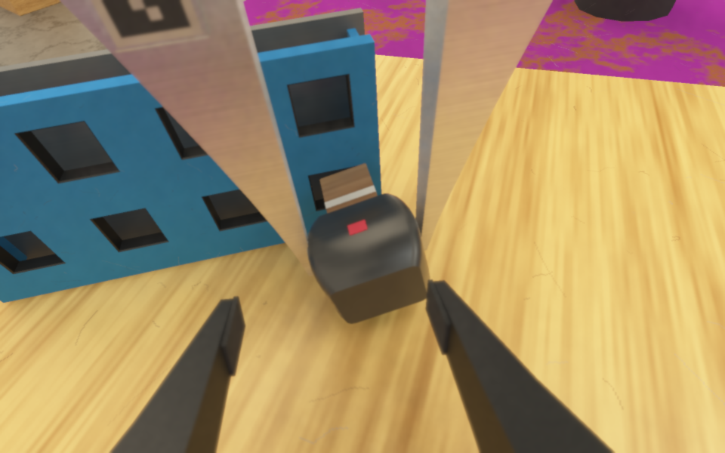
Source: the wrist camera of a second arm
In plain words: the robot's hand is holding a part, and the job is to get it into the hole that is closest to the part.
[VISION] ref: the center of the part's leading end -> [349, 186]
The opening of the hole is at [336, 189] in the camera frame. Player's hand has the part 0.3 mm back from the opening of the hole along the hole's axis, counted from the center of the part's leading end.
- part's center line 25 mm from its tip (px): [362, 231]
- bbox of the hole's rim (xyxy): [309, 166, 361, 210]
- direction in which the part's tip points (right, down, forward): [-0.21, -0.73, 0.65]
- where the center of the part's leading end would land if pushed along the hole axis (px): [348, 186]
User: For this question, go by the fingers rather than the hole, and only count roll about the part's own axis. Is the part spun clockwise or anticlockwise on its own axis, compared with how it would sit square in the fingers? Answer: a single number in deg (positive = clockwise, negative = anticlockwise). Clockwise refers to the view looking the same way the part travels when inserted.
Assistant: -11
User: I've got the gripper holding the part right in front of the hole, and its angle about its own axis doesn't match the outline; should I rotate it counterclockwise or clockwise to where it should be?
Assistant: Rotate it 11° clockwise.
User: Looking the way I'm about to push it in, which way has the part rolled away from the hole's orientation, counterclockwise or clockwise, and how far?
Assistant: Counterclockwise, 11°.
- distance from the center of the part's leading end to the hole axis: 5.3 mm
